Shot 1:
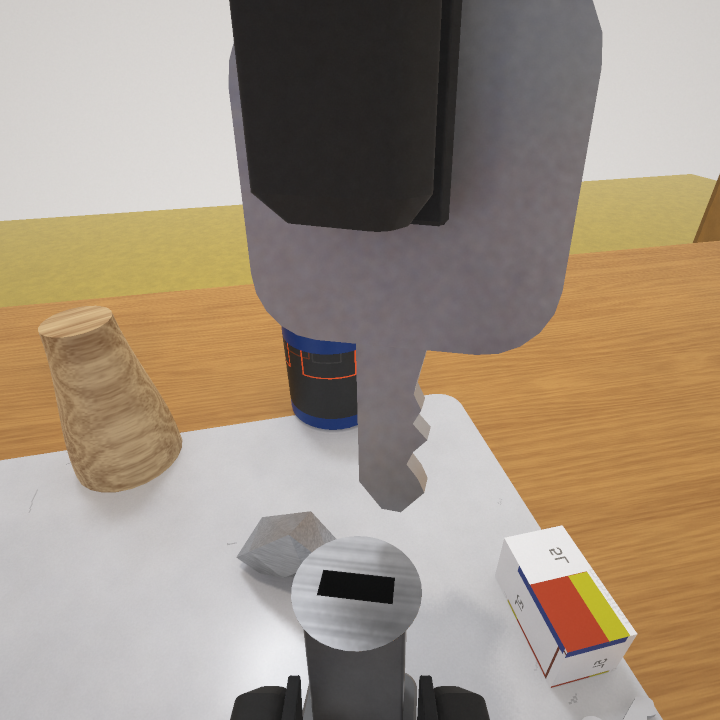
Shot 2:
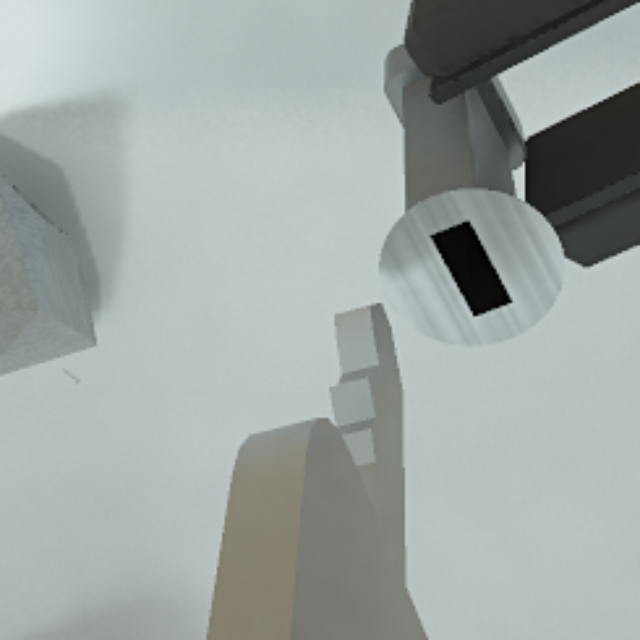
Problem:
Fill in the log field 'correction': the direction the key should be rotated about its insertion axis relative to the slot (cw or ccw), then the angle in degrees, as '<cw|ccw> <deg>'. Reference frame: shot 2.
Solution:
ccw 8
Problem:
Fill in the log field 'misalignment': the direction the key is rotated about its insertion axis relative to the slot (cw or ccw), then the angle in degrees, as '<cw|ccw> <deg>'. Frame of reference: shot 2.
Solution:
cw 8
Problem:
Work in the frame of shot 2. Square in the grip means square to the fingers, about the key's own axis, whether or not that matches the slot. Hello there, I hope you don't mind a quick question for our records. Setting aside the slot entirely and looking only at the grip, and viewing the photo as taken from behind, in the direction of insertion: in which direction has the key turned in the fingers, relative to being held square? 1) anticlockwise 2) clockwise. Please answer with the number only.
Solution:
1
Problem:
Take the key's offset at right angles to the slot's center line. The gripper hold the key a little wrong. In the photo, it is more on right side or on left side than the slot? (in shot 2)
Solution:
Left side
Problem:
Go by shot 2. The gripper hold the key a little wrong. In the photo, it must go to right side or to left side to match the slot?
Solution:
Right side
